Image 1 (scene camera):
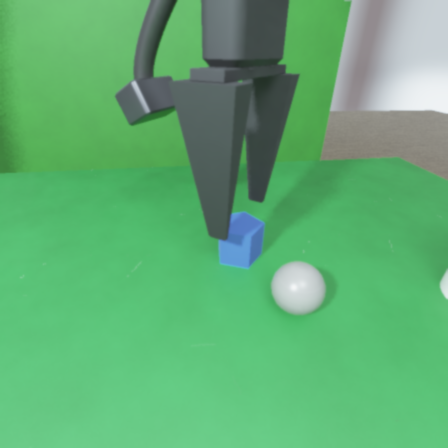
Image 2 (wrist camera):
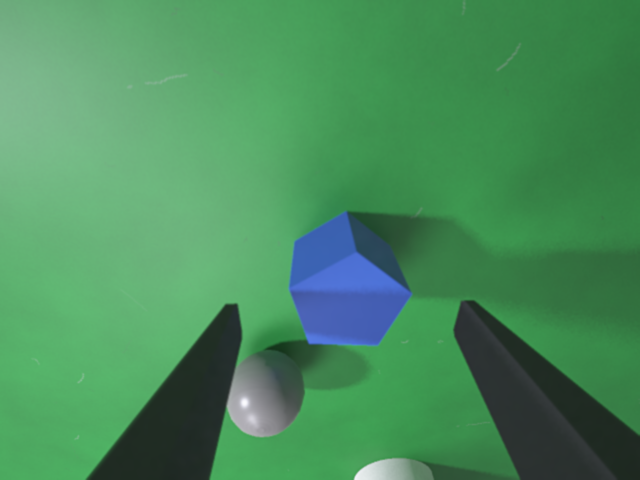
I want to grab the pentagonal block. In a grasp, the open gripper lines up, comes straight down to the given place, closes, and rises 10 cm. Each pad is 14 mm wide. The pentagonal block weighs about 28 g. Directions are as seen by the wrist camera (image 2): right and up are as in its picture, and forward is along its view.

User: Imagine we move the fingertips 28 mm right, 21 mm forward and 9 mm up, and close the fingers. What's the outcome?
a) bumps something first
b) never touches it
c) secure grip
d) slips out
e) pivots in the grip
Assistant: a

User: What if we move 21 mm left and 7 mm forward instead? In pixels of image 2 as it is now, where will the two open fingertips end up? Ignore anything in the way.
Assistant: (181, 313) and (383, 310)

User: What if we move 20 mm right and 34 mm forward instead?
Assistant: (310, 297) and (468, 295)

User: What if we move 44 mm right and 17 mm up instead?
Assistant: (386, 262) and (601, 259)

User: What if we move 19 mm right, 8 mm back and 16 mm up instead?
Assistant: (301, 270) and (536, 267)
